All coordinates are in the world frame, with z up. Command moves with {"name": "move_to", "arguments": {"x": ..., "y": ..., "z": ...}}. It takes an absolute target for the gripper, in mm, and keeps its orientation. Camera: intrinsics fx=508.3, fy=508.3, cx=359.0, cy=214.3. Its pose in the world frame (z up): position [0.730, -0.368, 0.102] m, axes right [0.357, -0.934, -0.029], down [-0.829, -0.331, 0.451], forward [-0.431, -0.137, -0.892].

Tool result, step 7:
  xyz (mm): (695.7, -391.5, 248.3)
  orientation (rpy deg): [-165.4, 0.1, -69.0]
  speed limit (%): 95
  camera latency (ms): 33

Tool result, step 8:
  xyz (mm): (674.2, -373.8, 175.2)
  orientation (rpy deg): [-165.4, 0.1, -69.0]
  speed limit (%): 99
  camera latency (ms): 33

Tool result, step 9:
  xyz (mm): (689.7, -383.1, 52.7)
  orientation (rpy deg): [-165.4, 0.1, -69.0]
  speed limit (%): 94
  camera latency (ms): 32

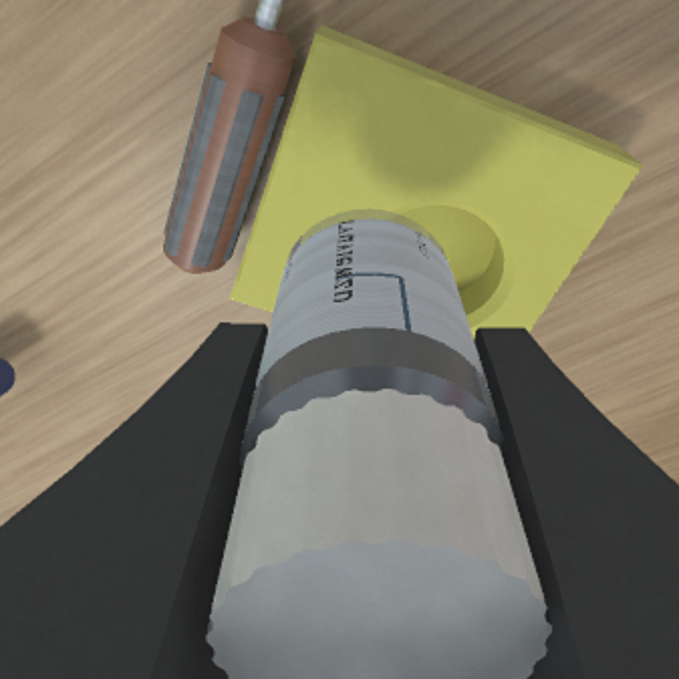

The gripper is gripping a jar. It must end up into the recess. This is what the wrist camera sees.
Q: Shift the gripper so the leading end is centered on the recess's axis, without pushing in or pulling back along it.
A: {"name": "move_to", "arguments": {"x": 680.2, "y": -401.4, "z": 52.7}}
